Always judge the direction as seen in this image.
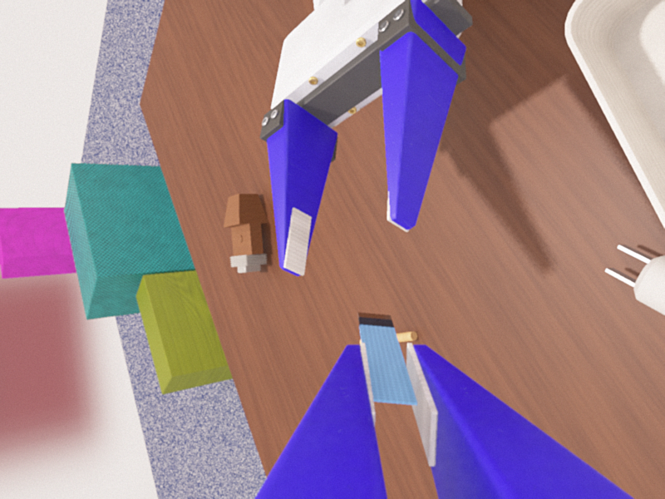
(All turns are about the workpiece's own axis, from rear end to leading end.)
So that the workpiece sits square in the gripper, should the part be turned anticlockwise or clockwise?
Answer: Anticlockwise
